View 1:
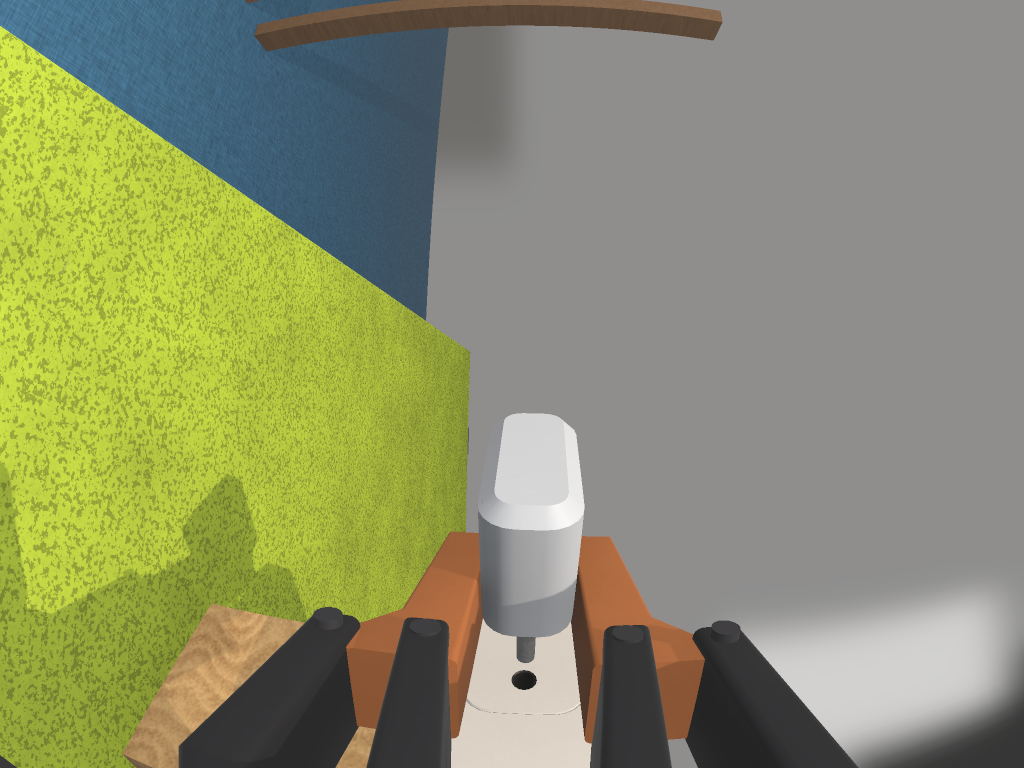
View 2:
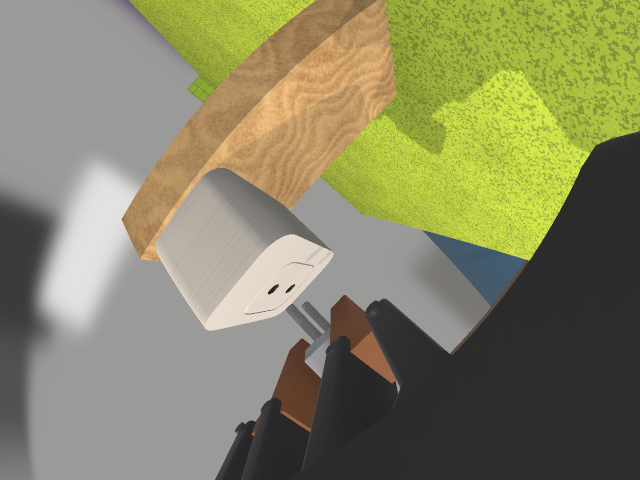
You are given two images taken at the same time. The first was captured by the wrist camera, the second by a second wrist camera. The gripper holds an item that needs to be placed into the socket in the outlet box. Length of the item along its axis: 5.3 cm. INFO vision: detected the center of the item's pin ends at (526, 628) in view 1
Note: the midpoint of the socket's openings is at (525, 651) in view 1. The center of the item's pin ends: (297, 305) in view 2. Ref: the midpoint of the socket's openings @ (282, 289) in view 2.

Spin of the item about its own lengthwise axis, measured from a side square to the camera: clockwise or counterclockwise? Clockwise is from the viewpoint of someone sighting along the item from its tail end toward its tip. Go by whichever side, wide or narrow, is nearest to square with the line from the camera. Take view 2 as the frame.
Counterclockwise
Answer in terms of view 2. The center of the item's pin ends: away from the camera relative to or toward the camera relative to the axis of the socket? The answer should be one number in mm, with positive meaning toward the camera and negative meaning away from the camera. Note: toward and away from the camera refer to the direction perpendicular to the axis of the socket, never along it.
+0.2
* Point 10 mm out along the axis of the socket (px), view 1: (526, 628)
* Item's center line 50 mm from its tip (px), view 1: (532, 464)
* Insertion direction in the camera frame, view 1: [-0.01, 0.92, 0.39]
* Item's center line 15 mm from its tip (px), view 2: (319, 329)
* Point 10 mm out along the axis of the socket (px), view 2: (296, 304)
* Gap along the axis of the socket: 10.4 mm
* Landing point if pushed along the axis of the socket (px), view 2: (282, 289)
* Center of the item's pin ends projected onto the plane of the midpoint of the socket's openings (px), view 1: (525, 652)
